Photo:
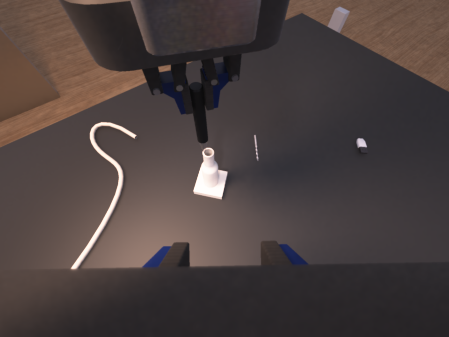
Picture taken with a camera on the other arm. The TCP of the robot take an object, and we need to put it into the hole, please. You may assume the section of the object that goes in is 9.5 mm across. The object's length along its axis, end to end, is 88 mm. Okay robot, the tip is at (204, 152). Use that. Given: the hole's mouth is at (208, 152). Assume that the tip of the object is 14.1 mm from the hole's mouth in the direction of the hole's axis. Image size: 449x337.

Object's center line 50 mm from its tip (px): (200, 121)
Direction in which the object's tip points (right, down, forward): [-0.01, 0.48, 0.88]
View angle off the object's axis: 33°
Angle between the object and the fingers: 0°
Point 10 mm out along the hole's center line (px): (207, 147)
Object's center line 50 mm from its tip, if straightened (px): (200, 121)
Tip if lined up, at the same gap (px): (207, 145)
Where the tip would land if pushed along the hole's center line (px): (205, 159)
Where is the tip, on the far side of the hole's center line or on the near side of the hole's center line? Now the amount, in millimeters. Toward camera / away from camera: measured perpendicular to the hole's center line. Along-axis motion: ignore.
Near side, 9 mm
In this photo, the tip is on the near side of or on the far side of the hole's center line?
Near side
